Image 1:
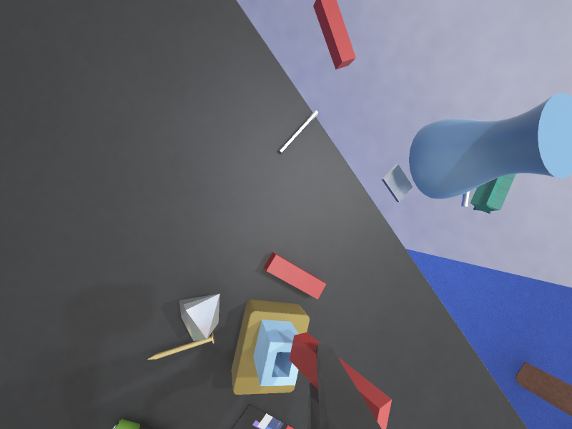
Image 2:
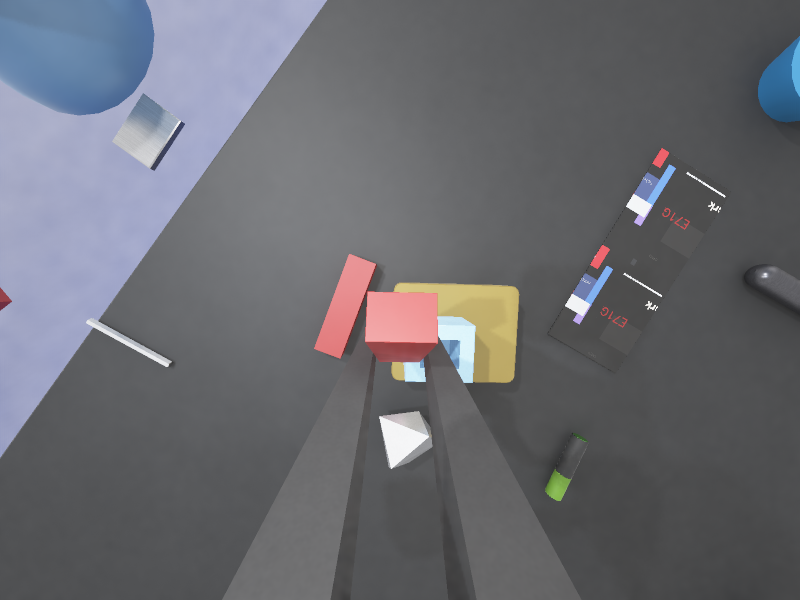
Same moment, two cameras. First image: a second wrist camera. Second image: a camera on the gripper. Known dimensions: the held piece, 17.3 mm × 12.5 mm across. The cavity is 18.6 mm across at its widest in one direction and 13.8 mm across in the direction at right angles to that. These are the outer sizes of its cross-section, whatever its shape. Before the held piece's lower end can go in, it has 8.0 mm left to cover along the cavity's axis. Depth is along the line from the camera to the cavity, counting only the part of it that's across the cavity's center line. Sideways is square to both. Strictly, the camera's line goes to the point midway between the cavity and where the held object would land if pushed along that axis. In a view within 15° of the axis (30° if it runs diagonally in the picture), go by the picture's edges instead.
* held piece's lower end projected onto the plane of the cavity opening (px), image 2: (399, 343)
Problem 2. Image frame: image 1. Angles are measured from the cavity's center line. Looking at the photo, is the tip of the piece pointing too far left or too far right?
It's pointing too far left.
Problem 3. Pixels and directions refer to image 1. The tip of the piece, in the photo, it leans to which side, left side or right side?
left
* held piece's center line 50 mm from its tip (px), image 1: (359, 401)
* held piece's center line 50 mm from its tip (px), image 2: (401, 326)
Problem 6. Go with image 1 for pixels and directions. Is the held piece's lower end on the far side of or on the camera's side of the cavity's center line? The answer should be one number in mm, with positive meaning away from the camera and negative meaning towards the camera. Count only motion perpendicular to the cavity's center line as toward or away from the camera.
-12.7
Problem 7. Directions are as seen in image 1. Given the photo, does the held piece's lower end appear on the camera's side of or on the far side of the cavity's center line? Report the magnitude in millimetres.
camera's side, 12.7 mm
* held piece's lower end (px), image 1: (297, 345)
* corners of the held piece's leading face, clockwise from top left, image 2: (380, 333), (419, 334), (419, 362), (379, 361)
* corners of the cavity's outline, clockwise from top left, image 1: (277, 351), (294, 352), (288, 376), (271, 377)
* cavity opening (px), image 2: (440, 354)
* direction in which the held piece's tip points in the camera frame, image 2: [-0.01, 0.27, 0.96]
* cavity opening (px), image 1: (283, 364)
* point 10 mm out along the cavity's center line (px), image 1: (287, 374)
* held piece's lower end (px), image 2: (399, 347)
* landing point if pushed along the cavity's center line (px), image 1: (294, 338)
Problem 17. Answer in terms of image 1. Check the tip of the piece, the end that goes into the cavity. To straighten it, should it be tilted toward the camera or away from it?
Away from it
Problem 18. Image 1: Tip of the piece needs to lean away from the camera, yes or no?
Yes
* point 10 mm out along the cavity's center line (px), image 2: (443, 360)
